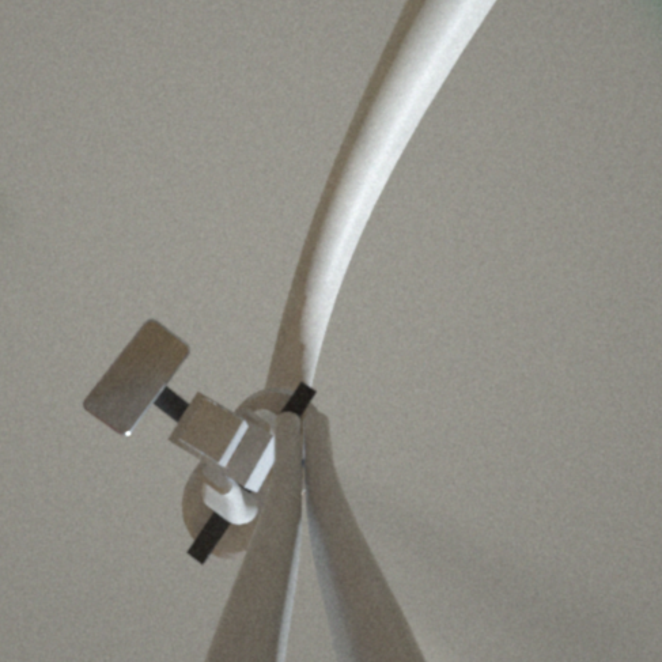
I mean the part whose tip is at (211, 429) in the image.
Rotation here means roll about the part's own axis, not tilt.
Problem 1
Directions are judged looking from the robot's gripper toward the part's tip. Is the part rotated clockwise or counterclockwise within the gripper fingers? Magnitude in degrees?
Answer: clockwise, 4°
